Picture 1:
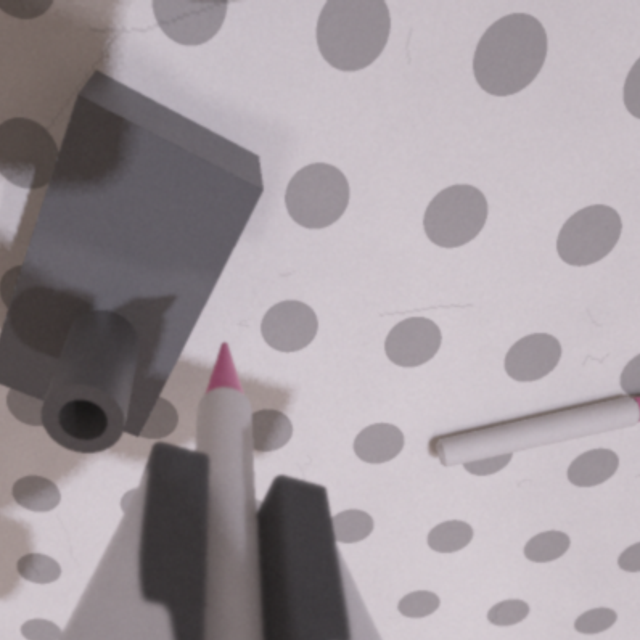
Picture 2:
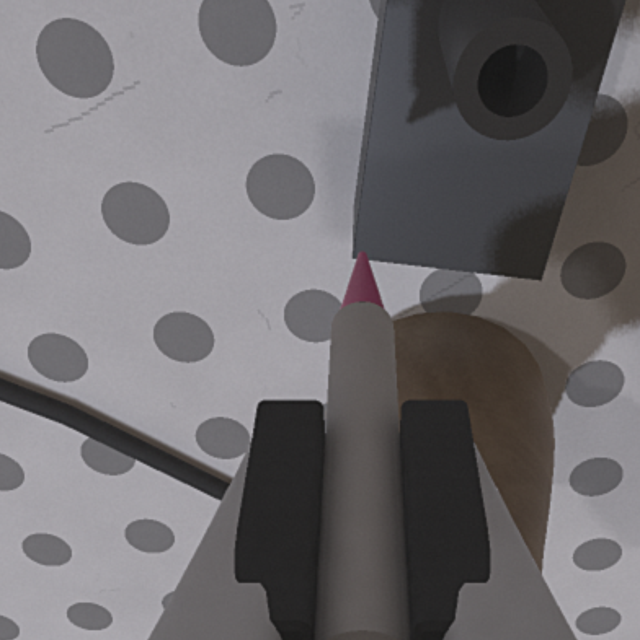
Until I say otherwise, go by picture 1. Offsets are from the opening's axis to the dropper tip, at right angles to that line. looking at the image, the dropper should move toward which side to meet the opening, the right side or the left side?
the left side

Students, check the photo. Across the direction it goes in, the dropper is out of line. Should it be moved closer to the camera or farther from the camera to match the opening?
Farther
